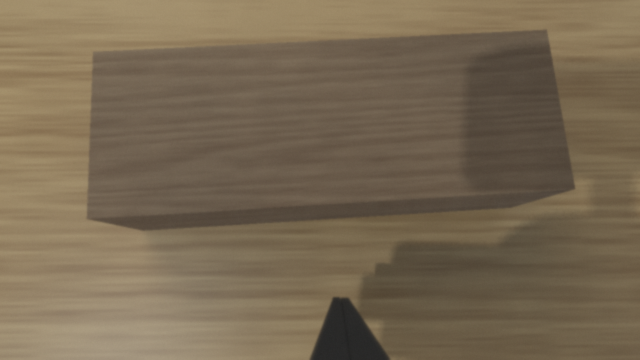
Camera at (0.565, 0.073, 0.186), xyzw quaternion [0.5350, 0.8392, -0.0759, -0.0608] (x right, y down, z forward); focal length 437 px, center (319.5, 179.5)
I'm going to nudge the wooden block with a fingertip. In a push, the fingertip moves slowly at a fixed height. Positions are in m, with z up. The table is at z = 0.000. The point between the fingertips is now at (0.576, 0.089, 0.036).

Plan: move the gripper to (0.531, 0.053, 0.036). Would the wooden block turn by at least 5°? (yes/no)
yes

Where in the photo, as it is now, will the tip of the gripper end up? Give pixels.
(300, 154)
